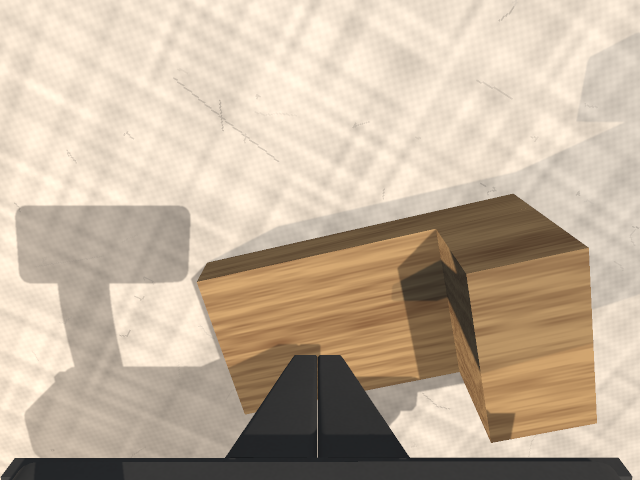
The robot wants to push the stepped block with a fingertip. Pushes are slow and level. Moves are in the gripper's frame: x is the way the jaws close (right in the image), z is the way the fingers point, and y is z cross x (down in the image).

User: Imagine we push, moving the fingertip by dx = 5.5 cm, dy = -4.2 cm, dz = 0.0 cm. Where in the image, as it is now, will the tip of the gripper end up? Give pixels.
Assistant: (520, 232)

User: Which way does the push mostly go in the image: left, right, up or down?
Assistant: right

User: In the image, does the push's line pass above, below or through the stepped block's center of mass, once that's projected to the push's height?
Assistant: Above it

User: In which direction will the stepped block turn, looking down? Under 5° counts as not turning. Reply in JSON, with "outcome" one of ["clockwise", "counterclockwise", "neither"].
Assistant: {"outcome": "clockwise"}
